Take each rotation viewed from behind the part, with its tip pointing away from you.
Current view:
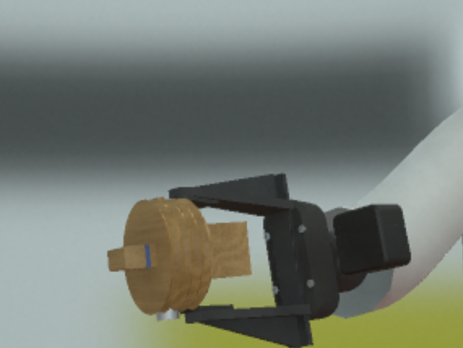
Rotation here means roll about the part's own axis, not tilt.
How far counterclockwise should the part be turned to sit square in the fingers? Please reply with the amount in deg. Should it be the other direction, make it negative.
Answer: -6
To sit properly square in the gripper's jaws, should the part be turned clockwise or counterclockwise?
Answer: clockwise
